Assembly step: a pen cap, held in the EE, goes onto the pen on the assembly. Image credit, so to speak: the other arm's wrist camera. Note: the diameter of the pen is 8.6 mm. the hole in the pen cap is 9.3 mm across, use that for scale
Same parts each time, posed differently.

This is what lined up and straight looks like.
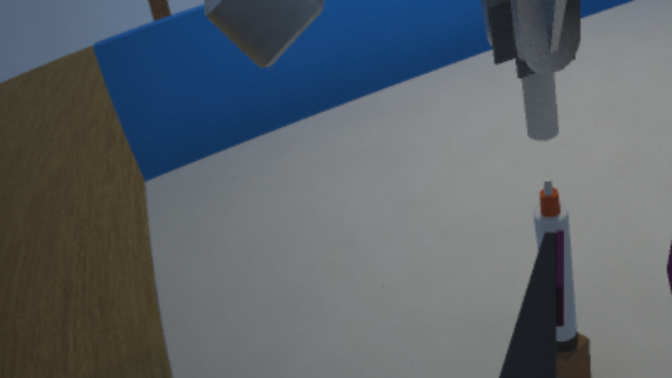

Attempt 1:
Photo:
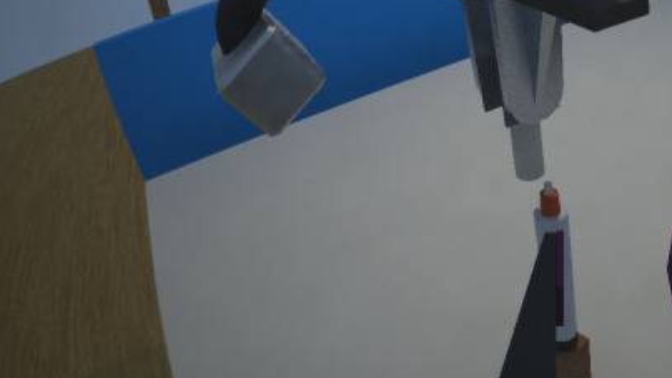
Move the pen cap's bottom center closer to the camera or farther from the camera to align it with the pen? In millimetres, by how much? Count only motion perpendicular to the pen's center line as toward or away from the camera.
closer, 6.0 mm

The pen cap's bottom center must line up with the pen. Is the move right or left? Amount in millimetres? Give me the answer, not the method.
right, 6.8 mm
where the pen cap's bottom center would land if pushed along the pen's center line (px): (530, 173)

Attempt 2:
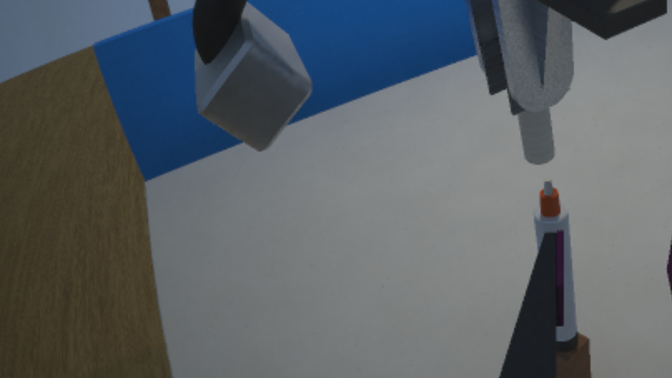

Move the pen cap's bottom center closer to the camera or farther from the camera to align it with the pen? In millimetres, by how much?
closer, 0.7 mm

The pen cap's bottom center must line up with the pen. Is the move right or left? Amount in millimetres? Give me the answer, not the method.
right, 2.1 mm
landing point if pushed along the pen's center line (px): (542, 179)

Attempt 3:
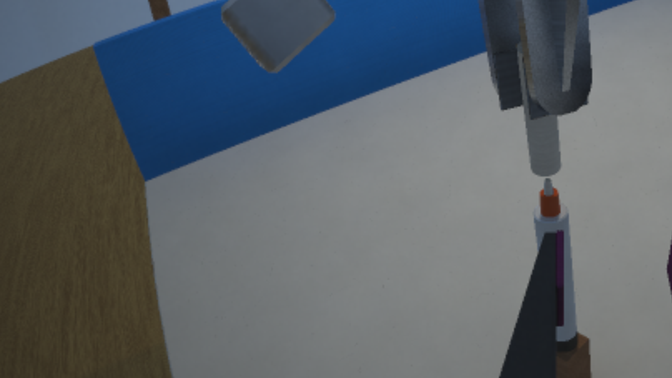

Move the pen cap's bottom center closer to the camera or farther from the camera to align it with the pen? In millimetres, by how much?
farther, 0.1 mm

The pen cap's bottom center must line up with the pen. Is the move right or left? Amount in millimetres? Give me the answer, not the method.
right, 0.2 mm
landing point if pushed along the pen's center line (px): (547, 180)

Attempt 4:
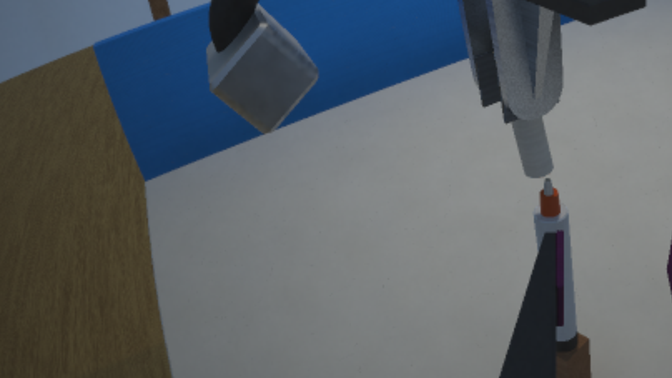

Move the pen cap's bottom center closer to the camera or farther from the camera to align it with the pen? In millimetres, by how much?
closer, 3.0 mm

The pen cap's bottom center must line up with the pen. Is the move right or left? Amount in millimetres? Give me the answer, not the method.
right, 3.0 mm
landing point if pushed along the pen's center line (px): (539, 176)

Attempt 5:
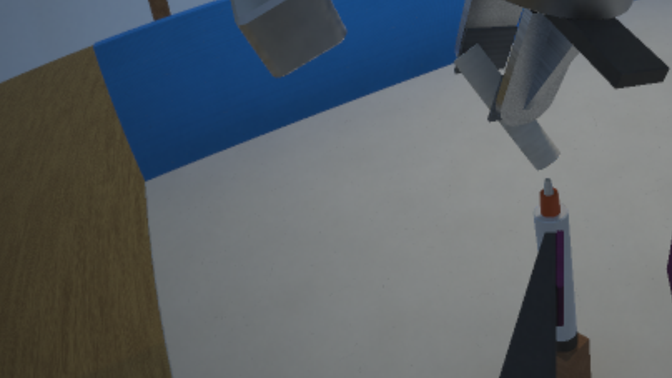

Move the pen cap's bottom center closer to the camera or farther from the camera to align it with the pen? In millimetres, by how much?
closer, 3.4 mm

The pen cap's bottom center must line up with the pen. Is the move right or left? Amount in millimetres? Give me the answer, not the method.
left, 1.1 mm
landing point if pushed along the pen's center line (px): (549, 174)

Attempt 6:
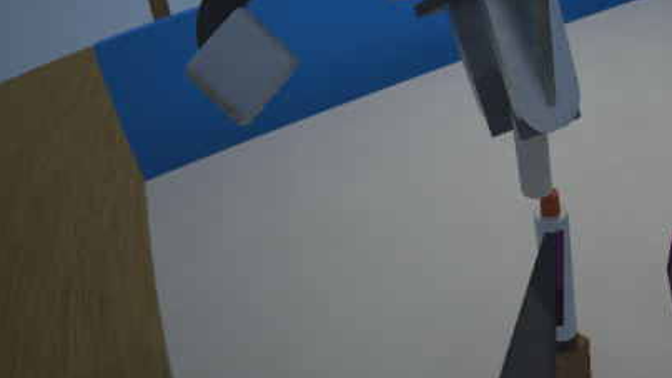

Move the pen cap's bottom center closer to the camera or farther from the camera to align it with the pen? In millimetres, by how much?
farther, 9.0 mm

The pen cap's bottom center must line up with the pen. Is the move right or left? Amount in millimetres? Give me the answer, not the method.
right, 4.7 mm
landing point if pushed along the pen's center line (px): (537, 194)

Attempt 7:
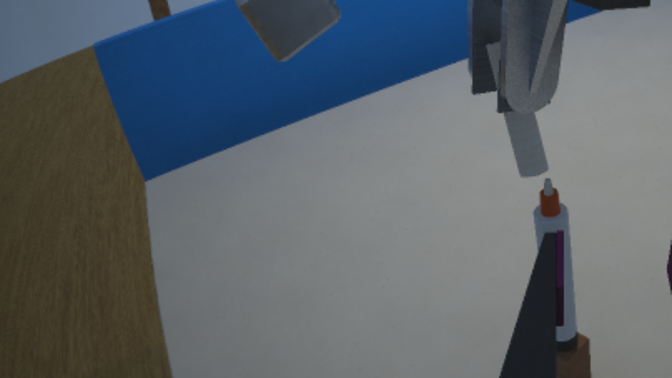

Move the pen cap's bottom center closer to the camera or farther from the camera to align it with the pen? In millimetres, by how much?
closer, 3.3 mm

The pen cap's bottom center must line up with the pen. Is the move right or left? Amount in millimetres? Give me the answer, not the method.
right, 5.0 mm
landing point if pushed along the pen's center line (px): (534, 176)
